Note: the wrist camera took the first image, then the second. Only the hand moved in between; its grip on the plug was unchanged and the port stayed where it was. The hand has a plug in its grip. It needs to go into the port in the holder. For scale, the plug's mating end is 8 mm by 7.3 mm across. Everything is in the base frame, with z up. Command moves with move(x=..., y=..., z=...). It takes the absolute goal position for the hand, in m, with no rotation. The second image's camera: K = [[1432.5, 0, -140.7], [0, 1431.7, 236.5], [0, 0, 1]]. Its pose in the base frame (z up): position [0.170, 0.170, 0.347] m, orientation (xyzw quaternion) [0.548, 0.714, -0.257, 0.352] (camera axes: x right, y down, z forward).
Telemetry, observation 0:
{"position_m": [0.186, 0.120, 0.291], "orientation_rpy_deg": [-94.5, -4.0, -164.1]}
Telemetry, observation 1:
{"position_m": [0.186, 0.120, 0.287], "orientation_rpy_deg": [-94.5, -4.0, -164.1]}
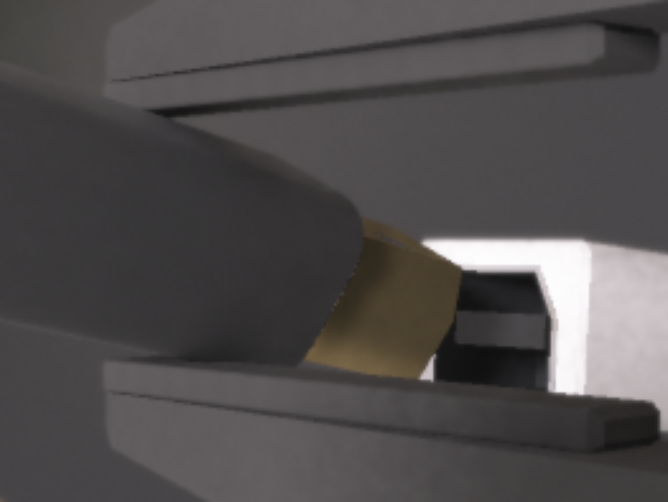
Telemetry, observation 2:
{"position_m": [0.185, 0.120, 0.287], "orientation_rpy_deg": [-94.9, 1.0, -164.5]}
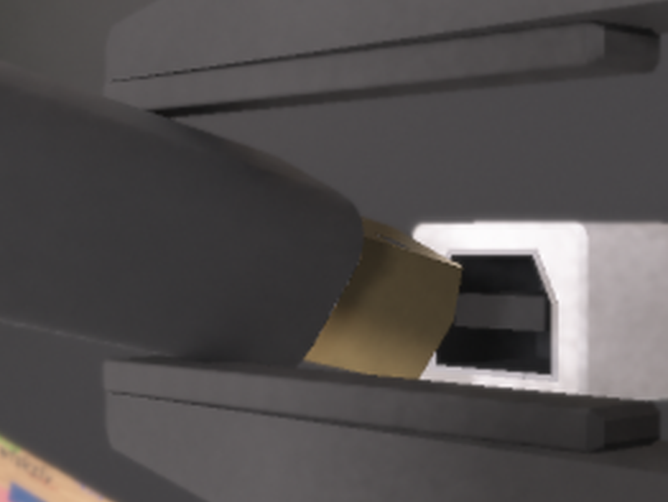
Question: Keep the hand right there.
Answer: move(x=0.185, y=0.120, z=0.287)
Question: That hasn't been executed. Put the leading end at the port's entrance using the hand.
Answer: move(x=0.187, y=0.120, z=0.275)
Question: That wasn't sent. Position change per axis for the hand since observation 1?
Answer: [-0.001, 0.000, 0.000]
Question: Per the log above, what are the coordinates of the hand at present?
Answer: [0.185, 0.120, 0.287]
